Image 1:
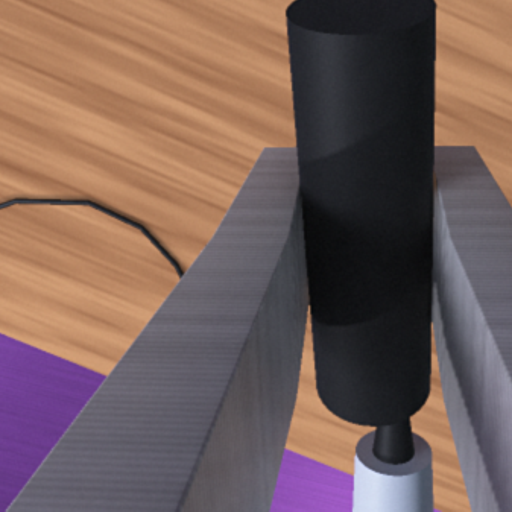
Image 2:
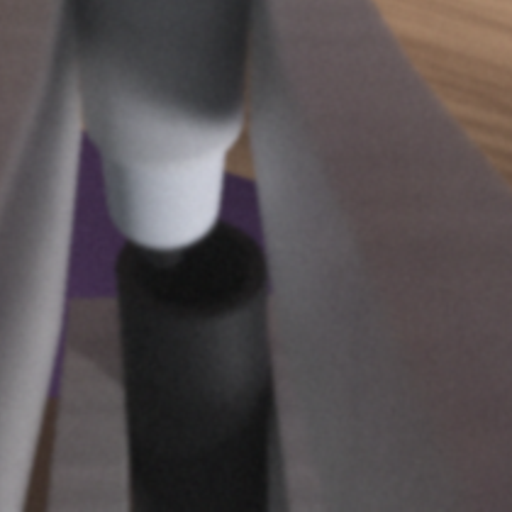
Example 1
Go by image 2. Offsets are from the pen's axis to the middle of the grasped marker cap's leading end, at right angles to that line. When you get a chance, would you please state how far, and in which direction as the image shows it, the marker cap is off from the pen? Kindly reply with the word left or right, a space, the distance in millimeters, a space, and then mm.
right 3 mm
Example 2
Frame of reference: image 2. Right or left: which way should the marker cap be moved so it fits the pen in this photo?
left
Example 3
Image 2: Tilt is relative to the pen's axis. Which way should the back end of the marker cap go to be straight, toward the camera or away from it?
Away from the camera, by 14°.
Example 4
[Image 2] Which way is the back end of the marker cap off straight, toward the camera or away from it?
Toward the camera, by 14°.
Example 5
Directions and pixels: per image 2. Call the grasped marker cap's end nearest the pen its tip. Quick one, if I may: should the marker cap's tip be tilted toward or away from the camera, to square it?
Toward
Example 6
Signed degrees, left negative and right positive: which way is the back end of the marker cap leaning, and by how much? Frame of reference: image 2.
+2°
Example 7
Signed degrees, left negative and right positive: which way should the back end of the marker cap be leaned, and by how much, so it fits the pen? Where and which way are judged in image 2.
-2°
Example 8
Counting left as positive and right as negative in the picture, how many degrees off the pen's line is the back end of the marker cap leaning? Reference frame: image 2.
-2°
